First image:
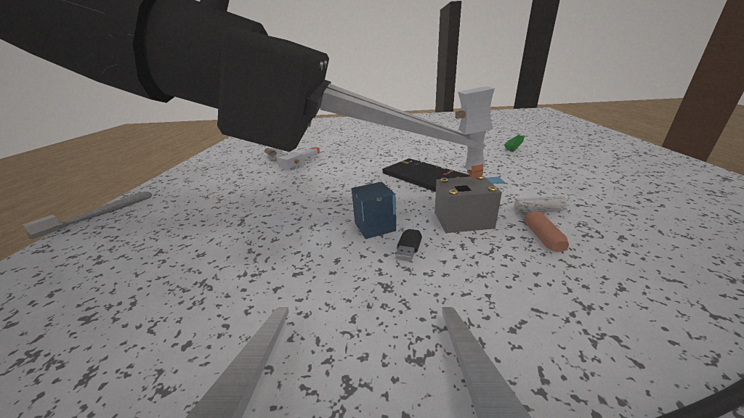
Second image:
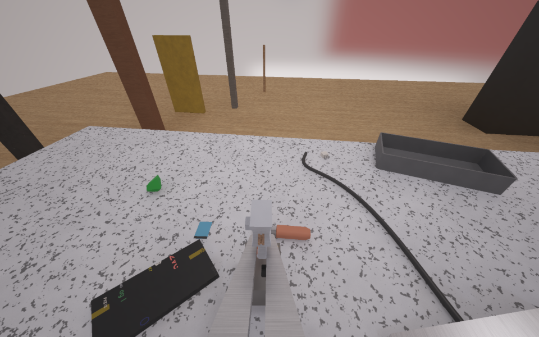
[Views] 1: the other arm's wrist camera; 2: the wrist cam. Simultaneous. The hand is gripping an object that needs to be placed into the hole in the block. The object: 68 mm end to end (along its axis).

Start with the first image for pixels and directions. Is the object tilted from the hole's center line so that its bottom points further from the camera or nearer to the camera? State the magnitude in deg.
Further, 3°
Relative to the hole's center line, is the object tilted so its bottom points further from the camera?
Yes
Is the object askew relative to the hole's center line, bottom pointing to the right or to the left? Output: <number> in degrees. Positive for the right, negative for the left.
6
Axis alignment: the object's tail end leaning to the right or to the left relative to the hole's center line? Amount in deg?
Left, 6°
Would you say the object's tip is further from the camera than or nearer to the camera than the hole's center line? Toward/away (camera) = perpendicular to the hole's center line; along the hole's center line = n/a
Further
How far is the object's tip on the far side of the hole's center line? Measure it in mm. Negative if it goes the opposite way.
8
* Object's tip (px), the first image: (475, 175)
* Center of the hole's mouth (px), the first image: (462, 188)
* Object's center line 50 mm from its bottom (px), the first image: (475, 115)
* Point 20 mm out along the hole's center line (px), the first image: (465, 165)
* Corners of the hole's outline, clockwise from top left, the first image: (454, 186), (466, 185), (471, 190), (458, 191)
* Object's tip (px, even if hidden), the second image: (262, 253)
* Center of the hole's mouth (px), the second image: (267, 270)
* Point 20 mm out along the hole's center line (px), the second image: (267, 259)
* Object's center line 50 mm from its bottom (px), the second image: (261, 226)
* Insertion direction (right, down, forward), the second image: [0.00, 0.80, 0.60]
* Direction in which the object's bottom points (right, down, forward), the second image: [-0.01, 0.72, 0.69]
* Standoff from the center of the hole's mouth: 9 mm
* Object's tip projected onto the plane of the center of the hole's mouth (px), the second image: (262, 258)
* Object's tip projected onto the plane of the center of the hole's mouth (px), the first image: (473, 185)
